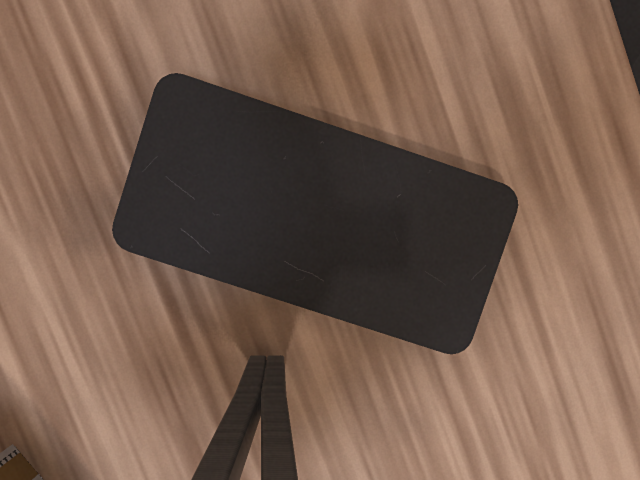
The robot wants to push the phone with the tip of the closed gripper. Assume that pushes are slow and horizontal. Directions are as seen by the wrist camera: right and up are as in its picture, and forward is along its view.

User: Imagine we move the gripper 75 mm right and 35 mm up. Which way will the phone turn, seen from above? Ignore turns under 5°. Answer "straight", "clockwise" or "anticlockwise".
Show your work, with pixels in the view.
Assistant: The push goes from [267, 367] to [451, 281].
In the view, it goes mostly right.
The center of mass is at [317, 217].
The push's line passes below the center of mass.
Pushing right, below the center of mass, turns it counterclockwise.
Answer: anticlockwise
